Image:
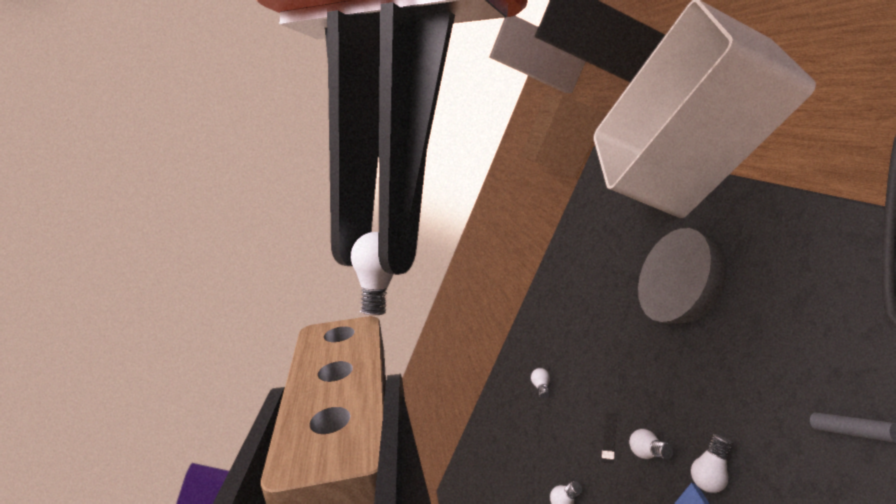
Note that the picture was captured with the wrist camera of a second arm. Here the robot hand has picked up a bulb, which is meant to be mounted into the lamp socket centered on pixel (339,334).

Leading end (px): [373, 312]
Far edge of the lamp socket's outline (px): [338, 326]
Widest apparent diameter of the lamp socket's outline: 31 px
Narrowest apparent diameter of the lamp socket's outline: 15 px
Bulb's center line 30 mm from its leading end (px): [376, 246]
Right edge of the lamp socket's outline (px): [354, 331]
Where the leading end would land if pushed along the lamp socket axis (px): [374, 320]
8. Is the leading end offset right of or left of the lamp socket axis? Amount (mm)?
Right, 16.3 mm
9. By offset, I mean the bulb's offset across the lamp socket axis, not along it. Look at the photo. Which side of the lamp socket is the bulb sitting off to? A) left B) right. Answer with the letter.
B
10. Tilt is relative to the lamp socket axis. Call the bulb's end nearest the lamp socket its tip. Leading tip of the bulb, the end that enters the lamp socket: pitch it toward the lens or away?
Away
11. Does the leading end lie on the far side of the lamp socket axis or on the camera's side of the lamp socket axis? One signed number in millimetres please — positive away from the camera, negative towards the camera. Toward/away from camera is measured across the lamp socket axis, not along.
5.8
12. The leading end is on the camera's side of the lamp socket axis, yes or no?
No
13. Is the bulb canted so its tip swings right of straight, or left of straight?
Left
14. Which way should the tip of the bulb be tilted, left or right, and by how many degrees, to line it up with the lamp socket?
Right, 11.9 degrees
